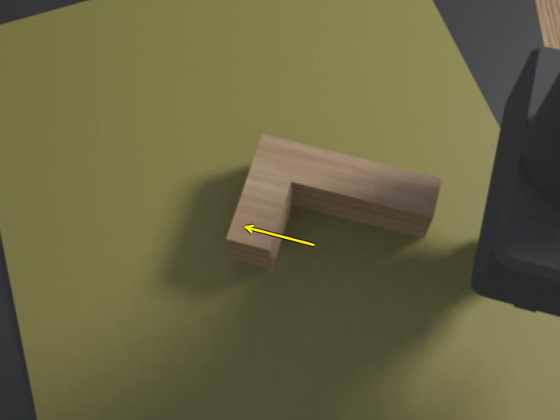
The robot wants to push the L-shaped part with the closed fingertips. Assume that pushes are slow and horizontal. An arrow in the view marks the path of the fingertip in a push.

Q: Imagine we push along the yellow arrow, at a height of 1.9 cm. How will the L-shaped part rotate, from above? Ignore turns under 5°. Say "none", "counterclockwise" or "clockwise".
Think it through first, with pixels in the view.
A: The push goes from (313, 244) to (246, 227).
In the view, it goes mostly left.
The center of mass is at (320, 196).
The push's line passes below the center of mass.
Pushing left, below the center of mass, turns it clockwise.
Answer: clockwise
